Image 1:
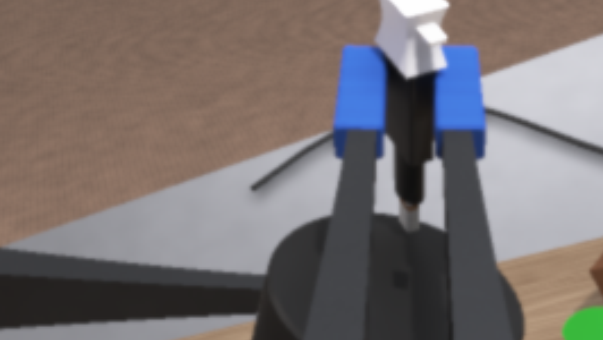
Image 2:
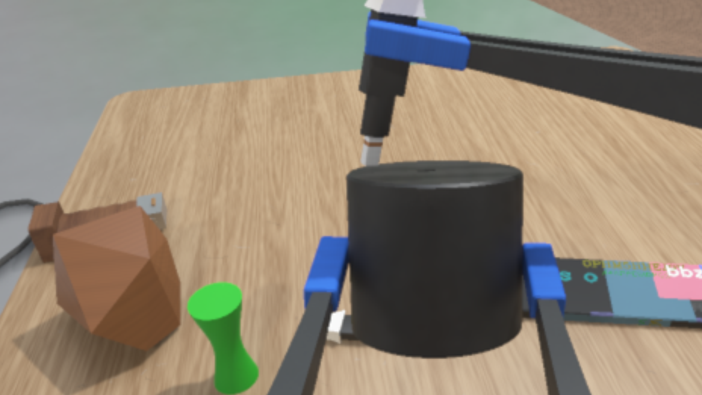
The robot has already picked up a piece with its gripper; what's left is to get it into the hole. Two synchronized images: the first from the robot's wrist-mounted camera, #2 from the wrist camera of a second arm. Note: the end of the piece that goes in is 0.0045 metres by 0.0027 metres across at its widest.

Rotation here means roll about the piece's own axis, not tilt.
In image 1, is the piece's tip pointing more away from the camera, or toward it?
Away
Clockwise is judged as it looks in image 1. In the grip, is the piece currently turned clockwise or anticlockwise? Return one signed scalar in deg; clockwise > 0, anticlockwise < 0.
-27
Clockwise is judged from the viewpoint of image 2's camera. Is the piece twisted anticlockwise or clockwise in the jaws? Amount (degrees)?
27 degrees anticlockwise
